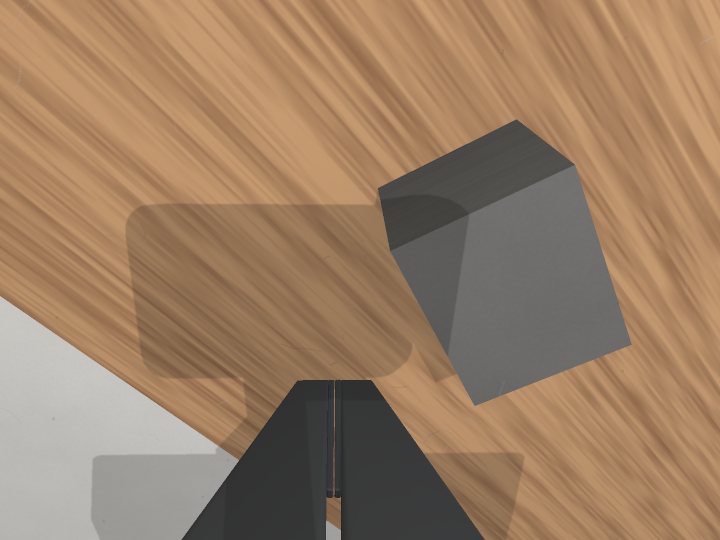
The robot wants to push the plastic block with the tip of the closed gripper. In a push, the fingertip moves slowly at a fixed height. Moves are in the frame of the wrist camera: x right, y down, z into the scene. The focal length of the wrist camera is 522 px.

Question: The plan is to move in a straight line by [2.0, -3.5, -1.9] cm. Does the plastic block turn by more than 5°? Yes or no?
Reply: Yes
